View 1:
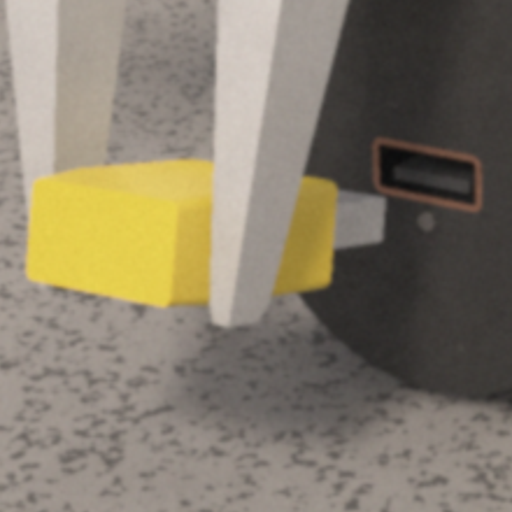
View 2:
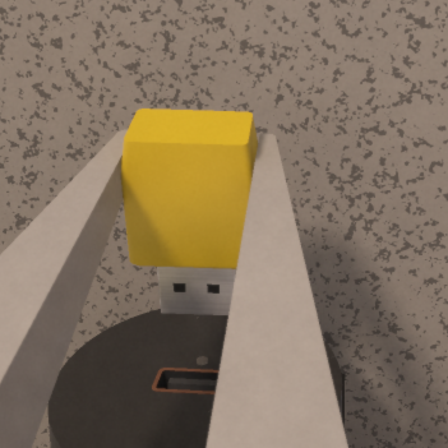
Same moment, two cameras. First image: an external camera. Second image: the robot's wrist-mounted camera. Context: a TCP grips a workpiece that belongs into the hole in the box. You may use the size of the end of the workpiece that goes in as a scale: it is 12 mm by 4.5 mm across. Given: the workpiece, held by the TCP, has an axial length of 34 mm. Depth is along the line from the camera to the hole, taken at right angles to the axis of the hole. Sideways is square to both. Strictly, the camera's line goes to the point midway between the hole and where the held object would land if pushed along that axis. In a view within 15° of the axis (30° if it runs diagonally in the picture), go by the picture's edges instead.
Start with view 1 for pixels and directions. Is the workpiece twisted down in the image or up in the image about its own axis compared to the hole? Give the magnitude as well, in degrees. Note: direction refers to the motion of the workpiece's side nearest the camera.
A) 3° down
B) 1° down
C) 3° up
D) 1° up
C
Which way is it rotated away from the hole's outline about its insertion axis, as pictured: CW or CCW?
CCW
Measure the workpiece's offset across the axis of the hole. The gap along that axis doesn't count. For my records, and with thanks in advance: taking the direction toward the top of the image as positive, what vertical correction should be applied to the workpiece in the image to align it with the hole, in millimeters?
-0.9 mm
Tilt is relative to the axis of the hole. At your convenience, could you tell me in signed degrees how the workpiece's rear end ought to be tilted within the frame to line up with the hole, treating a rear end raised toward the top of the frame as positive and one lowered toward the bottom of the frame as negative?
-13°
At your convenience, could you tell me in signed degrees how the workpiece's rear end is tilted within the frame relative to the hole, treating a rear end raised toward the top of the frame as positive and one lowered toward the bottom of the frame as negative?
+13°
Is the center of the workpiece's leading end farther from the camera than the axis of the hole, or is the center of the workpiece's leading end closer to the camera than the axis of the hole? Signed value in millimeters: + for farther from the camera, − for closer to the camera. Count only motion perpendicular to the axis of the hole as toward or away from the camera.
0.8
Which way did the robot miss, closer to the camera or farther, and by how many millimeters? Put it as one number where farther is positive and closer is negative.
+0.8 mm
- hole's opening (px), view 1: x=426, y=174
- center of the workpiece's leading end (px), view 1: x=337, y=212
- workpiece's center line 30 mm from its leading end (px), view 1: x=128, y=237
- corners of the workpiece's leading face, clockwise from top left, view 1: x=292, y=182, x=387, y=197, x=383, y=242, x=288, y=226
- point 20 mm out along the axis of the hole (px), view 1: x=310, y=236
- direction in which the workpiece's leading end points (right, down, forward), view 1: [0.48, 0.03, 0.87]
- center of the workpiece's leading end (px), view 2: x=200, y=305
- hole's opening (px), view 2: x=195, y=381
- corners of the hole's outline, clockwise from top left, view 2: x=162, y=370, x=235, y=373, x=230, y=392, x=155, y=388
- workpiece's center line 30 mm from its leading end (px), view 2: x=191, y=147
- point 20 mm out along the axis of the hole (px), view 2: x=192, y=270
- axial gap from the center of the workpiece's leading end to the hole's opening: 14.1 mm
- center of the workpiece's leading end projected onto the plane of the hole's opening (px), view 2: x=202, y=382
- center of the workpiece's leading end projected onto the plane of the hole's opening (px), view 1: x=418, y=169
